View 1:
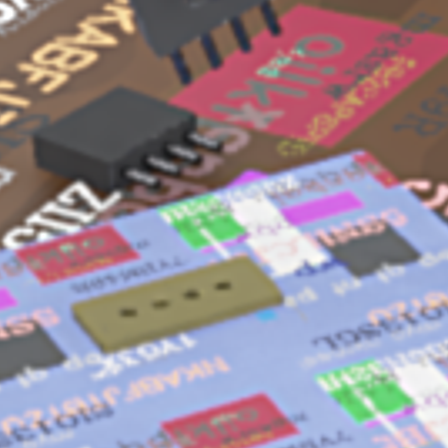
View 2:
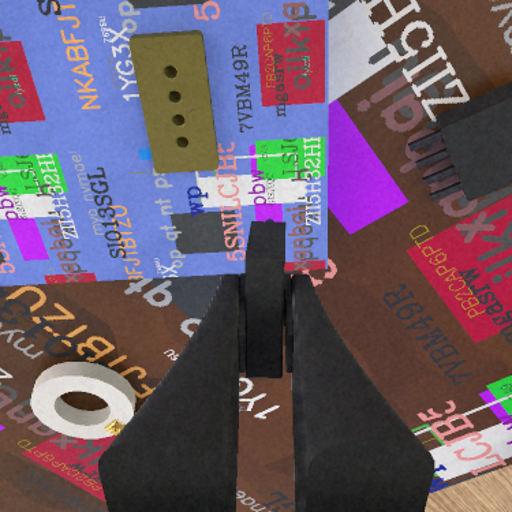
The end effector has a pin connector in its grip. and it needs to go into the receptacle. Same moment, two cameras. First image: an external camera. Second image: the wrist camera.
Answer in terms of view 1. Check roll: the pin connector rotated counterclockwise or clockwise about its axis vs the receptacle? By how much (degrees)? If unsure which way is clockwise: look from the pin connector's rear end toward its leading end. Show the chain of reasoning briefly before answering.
Across its leading end, its midline runs from (183, 85) to (282, 30)
Matched to the receptacle, that would run from (184, 86) to (280, 29)
So it's rolled about 4° clockwise
Answer: 4° clockwise
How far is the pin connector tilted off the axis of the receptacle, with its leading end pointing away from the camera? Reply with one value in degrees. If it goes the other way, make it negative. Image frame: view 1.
+8
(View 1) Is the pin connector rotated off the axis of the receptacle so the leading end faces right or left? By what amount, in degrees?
16° right
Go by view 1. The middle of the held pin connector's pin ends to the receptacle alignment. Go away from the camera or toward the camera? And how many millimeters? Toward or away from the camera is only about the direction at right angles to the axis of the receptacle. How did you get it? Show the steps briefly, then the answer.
View 1: leading end at (232, 57), receptacle at (176, 298)
View 2: leading end at (269, 261), receptacle at (176, 109)
Let g be the gap along the axis, d the offset away from view 1's camera, and s the offset to the right in view 1
s ≈ 11.7 mm
In view 1 it looks 34.4 mm out along the axis: 0.87 g + 0.49 d - 0.01 s = 34.4
In view 2 it looks 22.5 mm across the axis (right is positive): 1.0 d - 0.04 s = 22.5
Solving: g = 26.7 mm, d = 23.0 mm
Answer: 23.0 mm toward
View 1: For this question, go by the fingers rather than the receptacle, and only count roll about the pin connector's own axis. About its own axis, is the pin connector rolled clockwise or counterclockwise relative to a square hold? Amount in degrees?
0°
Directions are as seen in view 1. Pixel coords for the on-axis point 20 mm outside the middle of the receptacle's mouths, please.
(164, 176)
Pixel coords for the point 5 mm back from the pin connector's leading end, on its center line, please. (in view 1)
(221, 31)
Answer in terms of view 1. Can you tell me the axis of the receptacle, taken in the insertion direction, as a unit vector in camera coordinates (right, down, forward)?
[0.05, 0.80, 0.60]
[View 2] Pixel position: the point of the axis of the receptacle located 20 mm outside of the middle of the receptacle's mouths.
(167, 161)
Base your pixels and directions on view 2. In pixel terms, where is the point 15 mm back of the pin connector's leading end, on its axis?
(266, 293)
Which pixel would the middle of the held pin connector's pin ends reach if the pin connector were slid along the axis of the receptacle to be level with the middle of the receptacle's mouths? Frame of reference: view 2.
(268, 185)
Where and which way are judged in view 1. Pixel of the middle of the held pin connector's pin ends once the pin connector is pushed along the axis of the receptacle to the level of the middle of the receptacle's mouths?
(246, 216)
